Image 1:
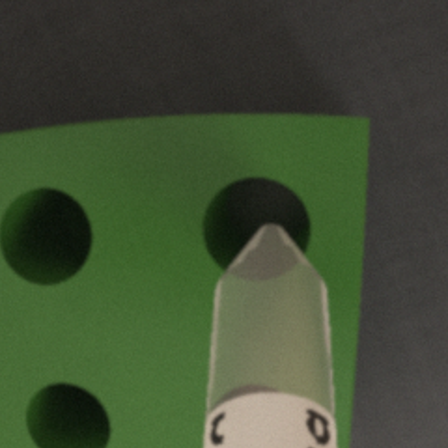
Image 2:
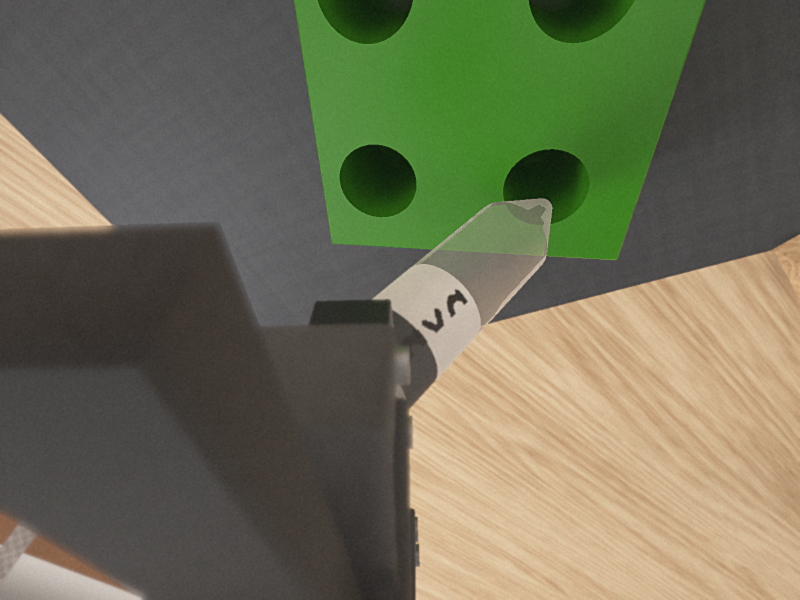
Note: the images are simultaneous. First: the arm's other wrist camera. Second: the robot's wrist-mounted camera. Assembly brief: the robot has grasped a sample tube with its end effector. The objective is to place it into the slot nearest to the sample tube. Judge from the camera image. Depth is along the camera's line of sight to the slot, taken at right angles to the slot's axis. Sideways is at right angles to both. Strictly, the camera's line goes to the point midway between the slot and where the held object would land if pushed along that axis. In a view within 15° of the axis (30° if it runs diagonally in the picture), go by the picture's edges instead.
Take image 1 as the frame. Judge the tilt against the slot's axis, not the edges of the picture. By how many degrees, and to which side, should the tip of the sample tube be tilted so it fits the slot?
3° to the right
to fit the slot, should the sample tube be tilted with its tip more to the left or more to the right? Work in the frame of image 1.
right
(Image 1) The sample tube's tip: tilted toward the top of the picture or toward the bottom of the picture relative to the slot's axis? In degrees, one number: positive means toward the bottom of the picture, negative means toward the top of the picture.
-31
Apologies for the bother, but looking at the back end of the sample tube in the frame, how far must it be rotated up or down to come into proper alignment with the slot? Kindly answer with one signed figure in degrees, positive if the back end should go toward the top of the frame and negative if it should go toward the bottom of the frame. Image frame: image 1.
+31°
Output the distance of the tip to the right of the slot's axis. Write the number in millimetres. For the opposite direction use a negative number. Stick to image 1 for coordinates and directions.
3.7
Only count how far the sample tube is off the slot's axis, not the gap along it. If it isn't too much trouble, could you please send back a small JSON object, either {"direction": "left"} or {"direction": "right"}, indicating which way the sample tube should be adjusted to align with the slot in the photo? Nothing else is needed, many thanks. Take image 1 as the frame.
{"direction": "left"}
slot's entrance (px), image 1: [256, 229]
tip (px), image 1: [271, 233]
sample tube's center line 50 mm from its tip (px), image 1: [270, 417]
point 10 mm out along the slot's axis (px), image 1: [252, 236]
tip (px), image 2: [543, 207]
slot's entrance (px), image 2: [545, 189]
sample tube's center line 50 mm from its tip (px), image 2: [446, 298]
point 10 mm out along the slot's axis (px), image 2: [548, 205]
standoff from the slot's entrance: 4.2 mm
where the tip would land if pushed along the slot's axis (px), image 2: [542, 200]
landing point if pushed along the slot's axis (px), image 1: [272, 231]
